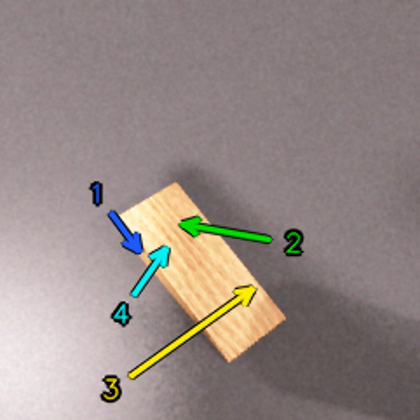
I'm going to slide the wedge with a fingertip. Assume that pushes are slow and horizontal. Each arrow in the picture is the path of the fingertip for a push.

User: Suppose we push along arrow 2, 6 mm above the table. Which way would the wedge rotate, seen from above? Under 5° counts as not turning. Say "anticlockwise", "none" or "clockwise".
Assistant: anticlockwise
